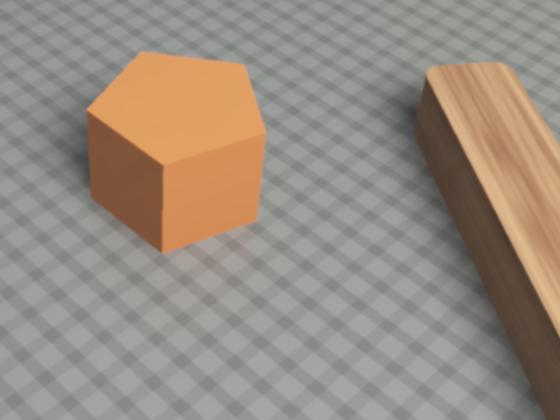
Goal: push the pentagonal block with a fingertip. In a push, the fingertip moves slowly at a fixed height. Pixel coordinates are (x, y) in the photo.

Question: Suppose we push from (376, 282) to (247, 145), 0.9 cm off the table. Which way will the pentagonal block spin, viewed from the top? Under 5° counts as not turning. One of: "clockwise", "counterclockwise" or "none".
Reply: counterclockwise
